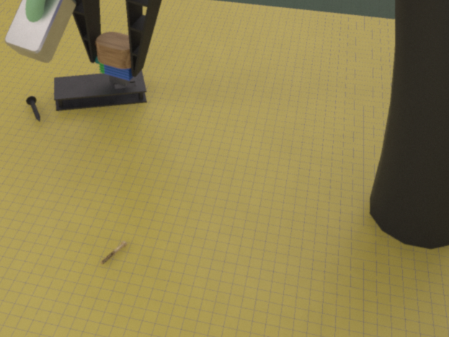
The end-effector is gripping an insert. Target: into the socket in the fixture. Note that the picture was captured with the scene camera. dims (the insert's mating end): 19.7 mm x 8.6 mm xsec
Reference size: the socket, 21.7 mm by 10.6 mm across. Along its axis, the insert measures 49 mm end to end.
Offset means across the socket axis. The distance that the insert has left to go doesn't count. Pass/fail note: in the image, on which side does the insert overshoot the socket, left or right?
Left
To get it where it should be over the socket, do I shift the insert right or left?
right
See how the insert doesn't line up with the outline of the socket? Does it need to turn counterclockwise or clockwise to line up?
counterclockwise
